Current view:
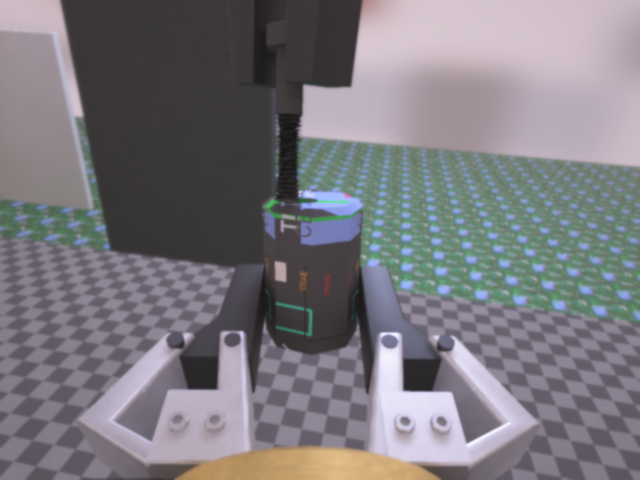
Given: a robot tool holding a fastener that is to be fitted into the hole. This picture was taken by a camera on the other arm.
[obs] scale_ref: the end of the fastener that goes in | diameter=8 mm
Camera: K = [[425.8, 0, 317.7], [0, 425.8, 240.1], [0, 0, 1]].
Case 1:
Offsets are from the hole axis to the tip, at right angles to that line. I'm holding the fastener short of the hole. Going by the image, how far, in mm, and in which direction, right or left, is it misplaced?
5.1 mm, left
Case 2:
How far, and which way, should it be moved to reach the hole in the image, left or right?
5.1 mm right
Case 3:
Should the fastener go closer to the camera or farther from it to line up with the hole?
Farther
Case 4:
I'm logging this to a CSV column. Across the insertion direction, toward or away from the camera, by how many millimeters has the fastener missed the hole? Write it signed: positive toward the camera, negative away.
6.9
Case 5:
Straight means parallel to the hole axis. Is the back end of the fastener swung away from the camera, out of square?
Yes
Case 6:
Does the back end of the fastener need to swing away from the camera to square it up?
No
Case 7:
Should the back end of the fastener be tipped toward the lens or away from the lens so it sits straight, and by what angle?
Toward the lens, 6.8°
